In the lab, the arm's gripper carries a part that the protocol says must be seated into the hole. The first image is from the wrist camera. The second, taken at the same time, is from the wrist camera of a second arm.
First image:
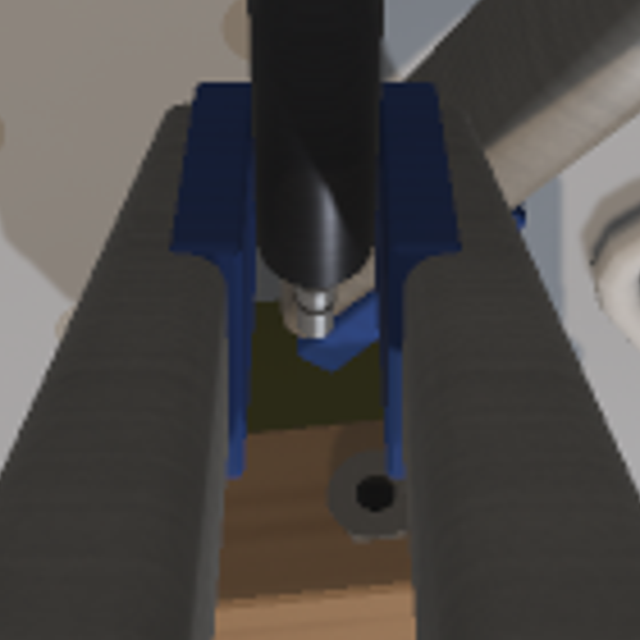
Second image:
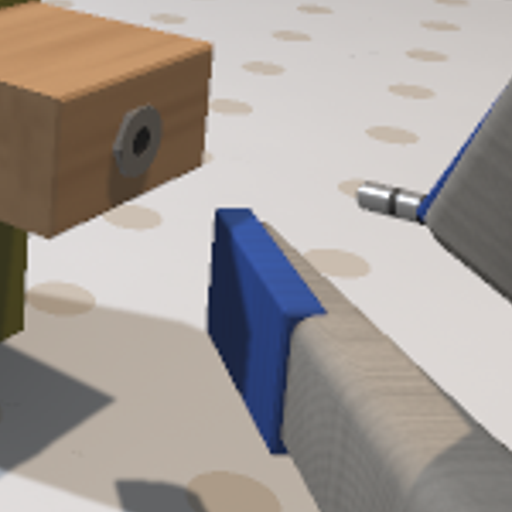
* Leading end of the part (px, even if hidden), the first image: (315, 324)
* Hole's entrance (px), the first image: (376, 493)
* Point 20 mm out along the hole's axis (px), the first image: (360, 375)
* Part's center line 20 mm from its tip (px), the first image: (315, 195)
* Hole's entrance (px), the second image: (141, 141)
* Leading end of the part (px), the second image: (361, 194)
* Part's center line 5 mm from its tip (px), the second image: (401, 204)
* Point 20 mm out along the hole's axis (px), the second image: (276, 184)
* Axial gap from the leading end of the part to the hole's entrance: 29 mm
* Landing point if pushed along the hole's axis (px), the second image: (155, 131)
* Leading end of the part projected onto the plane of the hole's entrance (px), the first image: (343, 501)
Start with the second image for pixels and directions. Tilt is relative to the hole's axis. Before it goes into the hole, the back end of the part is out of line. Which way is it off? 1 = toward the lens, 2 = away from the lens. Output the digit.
1
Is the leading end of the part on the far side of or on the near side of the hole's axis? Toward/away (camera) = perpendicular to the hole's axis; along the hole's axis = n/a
Far side
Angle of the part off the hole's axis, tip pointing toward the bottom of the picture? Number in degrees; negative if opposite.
2.9
